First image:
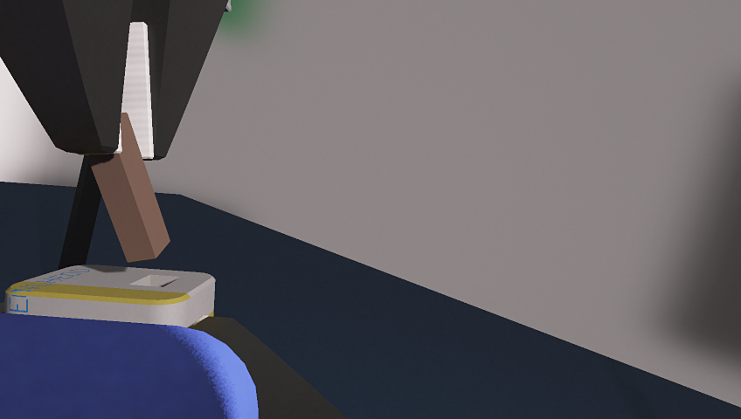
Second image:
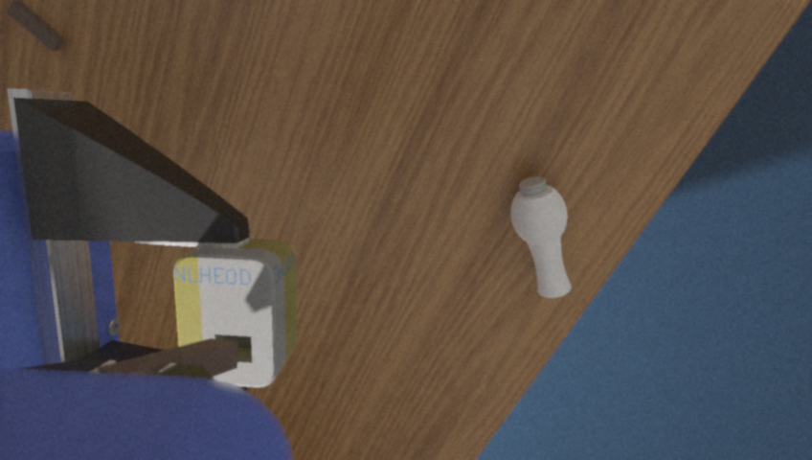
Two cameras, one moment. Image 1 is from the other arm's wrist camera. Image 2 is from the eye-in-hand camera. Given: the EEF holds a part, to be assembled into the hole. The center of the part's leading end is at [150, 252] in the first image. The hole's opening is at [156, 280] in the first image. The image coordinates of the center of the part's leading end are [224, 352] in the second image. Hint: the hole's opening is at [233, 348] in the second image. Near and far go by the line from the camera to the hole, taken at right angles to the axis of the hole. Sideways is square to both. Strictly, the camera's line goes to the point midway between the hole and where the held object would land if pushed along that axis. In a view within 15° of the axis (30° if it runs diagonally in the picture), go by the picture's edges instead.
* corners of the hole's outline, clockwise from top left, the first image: [128, 284], [150, 274], [182, 276], [163, 287]
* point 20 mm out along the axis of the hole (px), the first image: [160, 180]
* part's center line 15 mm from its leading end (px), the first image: [124, 181]
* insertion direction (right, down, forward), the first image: [-0.07, 0.99, 0.07]
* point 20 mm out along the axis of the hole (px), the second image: [190, 395]
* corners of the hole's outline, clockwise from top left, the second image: [214, 334], [251, 336], [252, 363], [216, 360]
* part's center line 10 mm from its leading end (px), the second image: [189, 363]
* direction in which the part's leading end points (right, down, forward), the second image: [0.37, 0.02, 0.93]
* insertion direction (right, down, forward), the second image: [0.07, -0.21, 0.98]
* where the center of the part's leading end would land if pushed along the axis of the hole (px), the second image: [234, 341]
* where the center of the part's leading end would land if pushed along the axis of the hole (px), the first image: [149, 279]
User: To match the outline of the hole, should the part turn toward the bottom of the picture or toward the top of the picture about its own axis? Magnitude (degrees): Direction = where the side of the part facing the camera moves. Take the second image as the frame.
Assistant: 2° down
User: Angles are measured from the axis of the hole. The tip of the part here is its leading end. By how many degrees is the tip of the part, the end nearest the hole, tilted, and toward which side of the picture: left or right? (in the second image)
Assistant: 21° to the right
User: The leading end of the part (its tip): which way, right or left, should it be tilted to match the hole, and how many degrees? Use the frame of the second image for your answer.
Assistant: Left, 21°
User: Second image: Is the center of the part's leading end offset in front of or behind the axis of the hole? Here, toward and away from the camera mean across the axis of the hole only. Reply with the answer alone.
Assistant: in front
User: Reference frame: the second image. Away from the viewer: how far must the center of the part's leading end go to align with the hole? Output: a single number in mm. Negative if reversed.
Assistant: 1.6
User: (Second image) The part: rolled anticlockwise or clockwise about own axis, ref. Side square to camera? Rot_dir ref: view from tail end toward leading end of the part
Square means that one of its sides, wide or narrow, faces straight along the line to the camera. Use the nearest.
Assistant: clockwise
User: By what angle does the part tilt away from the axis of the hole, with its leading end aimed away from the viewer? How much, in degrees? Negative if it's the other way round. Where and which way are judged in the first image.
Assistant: 12
